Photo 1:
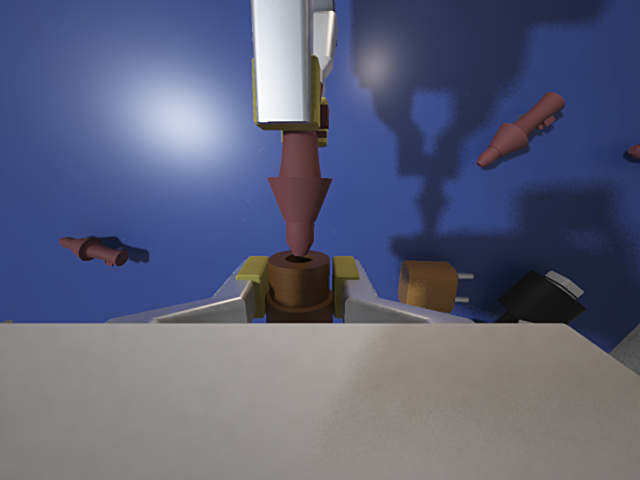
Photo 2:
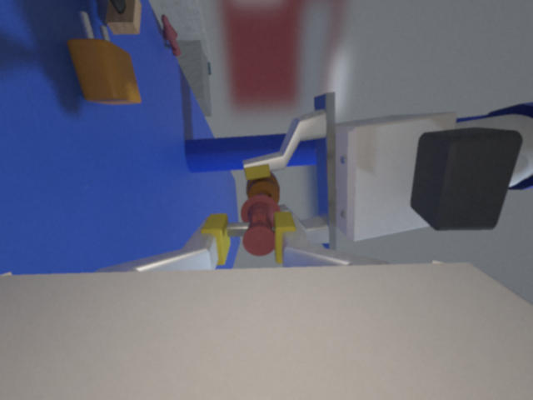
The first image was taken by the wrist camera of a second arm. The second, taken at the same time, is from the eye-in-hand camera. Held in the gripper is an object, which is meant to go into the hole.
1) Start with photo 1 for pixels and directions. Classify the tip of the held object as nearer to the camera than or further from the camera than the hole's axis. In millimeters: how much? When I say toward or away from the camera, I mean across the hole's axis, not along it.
Further, 2 mm
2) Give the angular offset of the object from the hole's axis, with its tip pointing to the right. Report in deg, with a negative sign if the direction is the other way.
-1
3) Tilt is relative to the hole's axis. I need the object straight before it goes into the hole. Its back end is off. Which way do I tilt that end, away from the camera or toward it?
Toward the camera.
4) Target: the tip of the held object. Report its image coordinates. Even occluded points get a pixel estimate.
(300, 254)
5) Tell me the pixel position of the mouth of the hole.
(299, 258)
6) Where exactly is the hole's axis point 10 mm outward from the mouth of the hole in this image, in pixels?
(299, 227)
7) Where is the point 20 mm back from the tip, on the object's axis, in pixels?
(300, 191)
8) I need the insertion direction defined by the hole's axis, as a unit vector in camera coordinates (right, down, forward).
[-0.01, 0.97, 0.25]
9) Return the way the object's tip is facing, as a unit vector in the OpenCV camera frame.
[-0.02, 0.98, 0.20]
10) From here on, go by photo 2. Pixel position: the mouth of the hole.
(263, 197)
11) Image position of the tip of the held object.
(261, 197)
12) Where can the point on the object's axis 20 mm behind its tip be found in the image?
(260, 210)
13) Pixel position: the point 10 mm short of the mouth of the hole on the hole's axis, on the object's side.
(264, 203)
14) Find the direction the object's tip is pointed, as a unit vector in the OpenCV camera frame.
[-0.01, -0.35, 0.94]
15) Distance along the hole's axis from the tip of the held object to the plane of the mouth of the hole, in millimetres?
1 mm
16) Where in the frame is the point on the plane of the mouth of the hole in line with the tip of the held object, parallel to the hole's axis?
(261, 197)
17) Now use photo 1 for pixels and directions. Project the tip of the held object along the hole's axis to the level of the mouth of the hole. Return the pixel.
(300, 256)
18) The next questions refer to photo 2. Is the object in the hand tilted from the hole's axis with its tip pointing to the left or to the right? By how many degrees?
Right, 2 deg
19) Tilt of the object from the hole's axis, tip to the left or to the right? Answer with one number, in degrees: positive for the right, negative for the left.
2
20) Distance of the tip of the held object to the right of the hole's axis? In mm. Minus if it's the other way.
-2
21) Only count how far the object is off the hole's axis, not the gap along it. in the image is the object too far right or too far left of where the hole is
too far left
